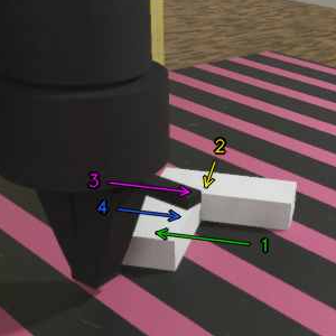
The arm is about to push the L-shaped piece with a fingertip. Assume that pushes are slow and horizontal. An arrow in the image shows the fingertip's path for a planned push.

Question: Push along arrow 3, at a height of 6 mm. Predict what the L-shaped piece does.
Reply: It slides, and turns clockwise by about 25° (seen from above).
